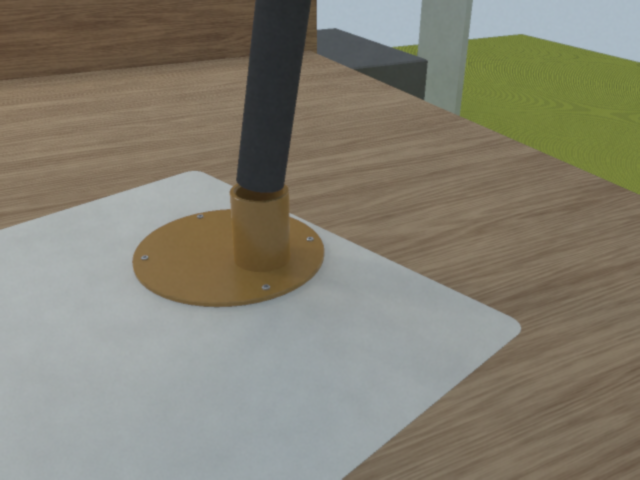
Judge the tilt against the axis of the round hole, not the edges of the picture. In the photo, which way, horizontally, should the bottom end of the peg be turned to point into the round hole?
Right
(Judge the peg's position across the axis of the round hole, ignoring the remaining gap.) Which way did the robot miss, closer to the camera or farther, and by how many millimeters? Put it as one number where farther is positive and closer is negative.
-7.3 mm
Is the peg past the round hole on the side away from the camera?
No
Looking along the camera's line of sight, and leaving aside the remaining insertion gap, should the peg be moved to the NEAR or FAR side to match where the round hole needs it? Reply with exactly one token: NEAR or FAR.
FAR
